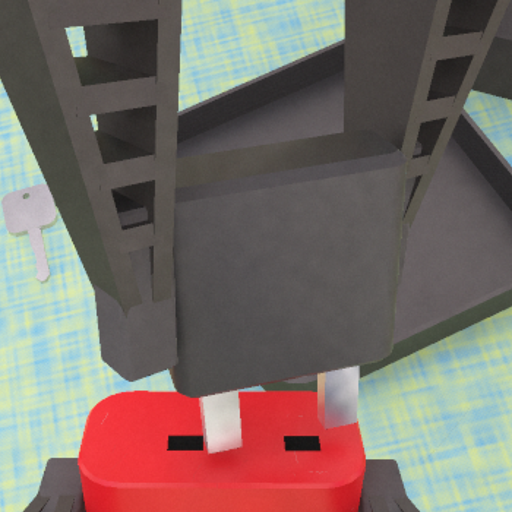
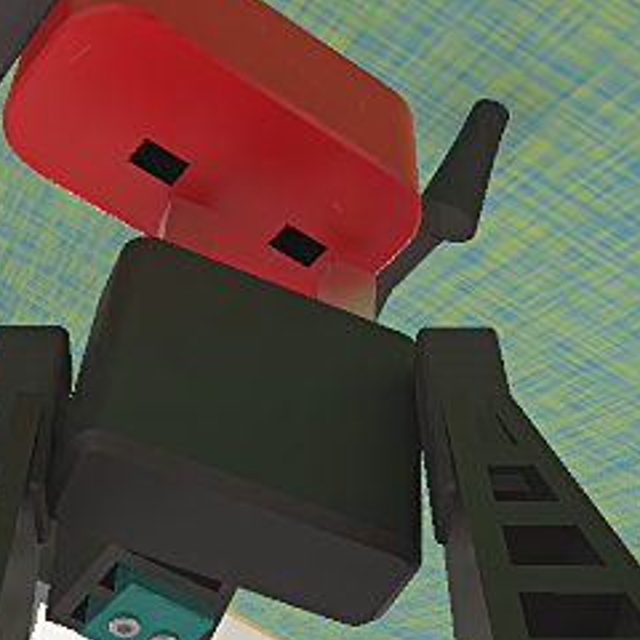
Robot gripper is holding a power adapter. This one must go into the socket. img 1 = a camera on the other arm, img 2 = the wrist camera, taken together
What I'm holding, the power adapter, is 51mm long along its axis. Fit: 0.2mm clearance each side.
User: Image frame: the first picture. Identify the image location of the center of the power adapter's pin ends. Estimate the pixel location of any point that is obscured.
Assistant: (280, 433)
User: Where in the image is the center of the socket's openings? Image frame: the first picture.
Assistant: (243, 443)
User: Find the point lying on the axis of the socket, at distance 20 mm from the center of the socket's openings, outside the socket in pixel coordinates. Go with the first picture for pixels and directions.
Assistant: (246, 355)
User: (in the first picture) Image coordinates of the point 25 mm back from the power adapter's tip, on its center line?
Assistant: (276, 316)
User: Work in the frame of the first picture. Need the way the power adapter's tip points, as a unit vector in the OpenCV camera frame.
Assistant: [0.08, 0.79, 0.61]
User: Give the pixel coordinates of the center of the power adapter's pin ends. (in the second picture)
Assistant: (269, 245)
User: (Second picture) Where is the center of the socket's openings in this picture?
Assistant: (229, 205)
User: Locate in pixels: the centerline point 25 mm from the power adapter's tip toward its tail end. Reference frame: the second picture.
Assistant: (253, 371)
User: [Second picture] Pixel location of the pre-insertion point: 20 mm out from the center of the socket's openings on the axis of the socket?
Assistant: (221, 309)
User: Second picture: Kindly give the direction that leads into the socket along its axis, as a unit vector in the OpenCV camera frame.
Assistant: [0.05, -0.67, 0.74]
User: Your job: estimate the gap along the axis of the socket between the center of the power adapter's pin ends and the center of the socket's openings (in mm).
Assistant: 3
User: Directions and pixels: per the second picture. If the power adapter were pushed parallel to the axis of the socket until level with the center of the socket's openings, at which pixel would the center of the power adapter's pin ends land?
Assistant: (270, 232)
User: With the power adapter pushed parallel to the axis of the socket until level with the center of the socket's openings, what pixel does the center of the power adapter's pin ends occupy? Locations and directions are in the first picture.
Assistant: (279, 444)
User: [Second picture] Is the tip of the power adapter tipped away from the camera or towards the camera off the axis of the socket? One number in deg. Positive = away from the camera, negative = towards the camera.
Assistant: 4
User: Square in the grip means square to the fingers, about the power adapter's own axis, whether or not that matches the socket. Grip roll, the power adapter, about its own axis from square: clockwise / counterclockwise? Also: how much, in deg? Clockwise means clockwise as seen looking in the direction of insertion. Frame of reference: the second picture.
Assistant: 22 degrees clockwise
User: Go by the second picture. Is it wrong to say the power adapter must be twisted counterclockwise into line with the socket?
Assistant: Yes
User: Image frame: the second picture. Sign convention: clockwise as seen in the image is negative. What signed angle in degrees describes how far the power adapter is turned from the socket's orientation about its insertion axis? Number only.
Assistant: 14
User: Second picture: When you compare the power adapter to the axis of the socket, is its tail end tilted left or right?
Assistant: left
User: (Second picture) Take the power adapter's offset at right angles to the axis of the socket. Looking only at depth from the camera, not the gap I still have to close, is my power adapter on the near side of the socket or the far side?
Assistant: It's on the far side.
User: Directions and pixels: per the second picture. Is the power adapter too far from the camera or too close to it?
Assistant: Too far from the camera, by 4 mm.
